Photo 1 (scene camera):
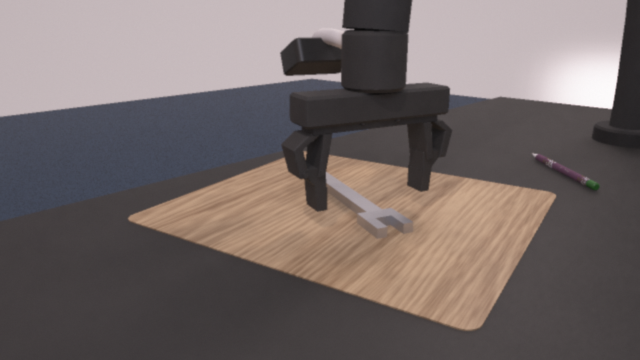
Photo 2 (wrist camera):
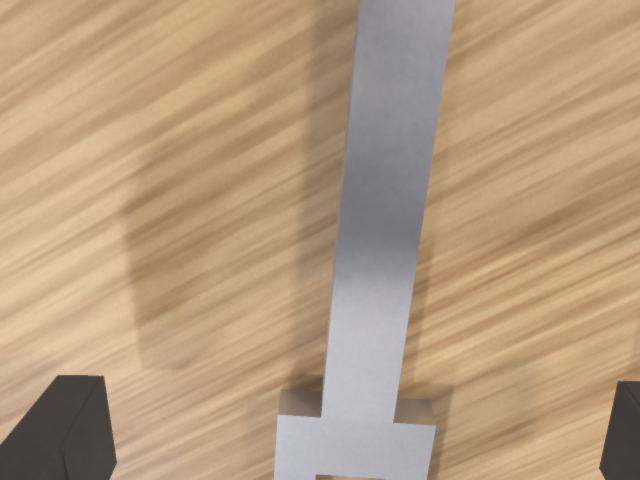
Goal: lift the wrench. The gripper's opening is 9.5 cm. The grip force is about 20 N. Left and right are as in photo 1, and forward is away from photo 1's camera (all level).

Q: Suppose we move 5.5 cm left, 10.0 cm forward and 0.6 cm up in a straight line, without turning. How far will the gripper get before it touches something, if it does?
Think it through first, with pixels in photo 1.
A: Path of the gripper's tip: [369, 196] to [309, 159]
Height above the table: 1.9 cm to 2.5 cm
Nothing is in the way.
Answer: All the way
